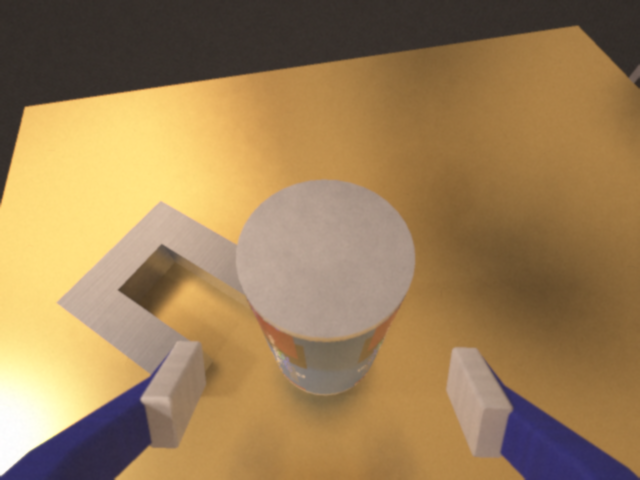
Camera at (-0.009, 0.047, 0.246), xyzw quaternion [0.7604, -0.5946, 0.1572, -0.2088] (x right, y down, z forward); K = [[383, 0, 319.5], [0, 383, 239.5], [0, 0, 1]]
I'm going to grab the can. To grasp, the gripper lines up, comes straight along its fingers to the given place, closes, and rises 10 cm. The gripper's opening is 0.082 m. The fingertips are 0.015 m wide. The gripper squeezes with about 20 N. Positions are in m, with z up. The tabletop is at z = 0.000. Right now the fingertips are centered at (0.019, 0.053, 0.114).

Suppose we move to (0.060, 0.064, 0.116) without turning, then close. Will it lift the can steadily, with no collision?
Yes

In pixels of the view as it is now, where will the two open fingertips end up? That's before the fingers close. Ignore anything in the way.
(218, 250) and (430, 254)
